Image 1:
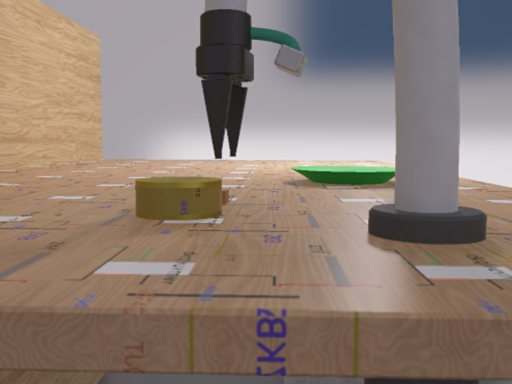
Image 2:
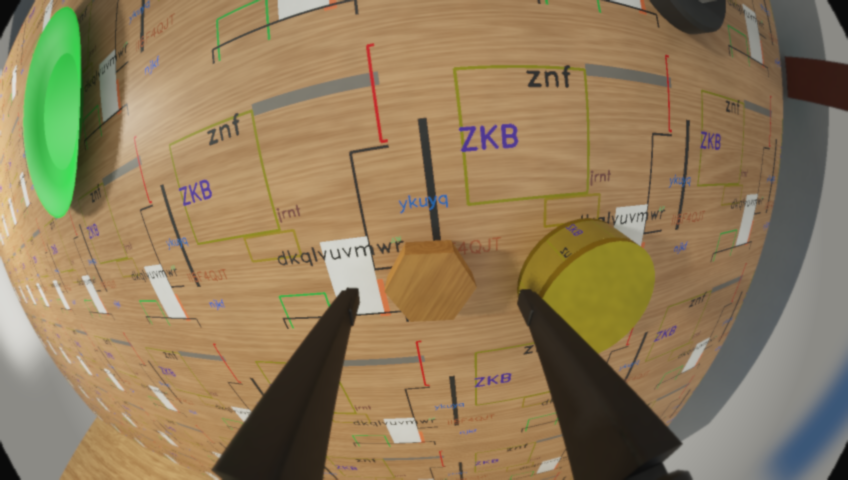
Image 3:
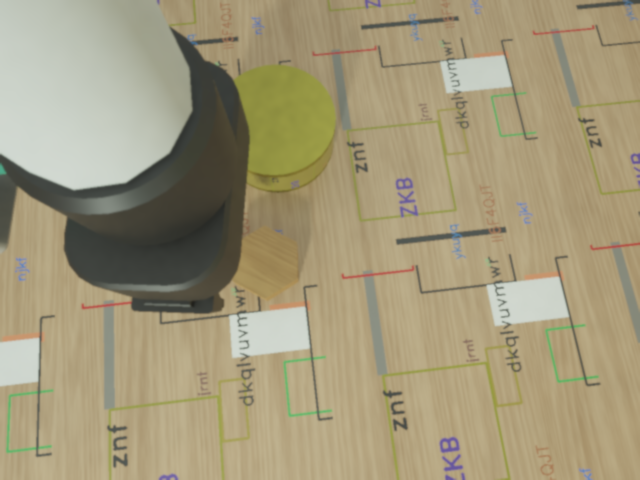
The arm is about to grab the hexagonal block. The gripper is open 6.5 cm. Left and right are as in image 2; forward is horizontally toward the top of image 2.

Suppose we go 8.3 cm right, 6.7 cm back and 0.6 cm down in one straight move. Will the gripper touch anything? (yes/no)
no
